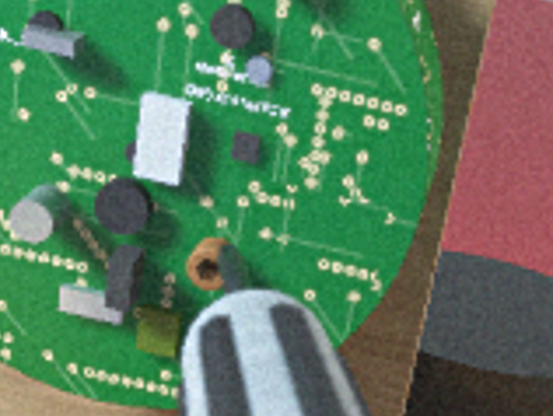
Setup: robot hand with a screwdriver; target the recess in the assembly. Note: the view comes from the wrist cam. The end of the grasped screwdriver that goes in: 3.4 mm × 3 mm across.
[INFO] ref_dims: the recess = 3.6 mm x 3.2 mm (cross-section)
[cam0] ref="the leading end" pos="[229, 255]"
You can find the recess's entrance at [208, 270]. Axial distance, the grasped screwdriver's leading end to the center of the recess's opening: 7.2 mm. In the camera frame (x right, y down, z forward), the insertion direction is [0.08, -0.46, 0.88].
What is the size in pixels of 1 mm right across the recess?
7.2
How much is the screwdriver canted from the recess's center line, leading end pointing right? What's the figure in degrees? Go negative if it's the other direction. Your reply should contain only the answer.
-16.3
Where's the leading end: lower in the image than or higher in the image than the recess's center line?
Higher
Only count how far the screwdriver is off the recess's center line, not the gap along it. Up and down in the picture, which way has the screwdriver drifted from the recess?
Up
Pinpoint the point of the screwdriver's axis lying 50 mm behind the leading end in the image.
[259, 370]
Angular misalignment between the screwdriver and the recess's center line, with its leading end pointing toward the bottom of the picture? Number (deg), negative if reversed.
5.7
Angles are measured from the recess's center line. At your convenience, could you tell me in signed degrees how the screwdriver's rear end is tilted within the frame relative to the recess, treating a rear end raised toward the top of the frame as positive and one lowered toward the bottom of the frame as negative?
+5.7°
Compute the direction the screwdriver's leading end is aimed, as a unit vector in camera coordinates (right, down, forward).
[-0.20, -0.37, 0.91]
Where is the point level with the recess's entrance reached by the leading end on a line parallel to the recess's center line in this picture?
[240, 238]
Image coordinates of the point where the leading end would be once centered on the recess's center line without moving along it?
[195, 288]
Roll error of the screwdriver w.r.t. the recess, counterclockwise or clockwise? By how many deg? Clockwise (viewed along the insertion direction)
Unclear from this view: somewhere between 2.0 degrees clockwise and 32.0 degrees counterclockwise. A closer look or another angle would help.
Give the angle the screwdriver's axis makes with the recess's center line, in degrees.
17.3 degrees
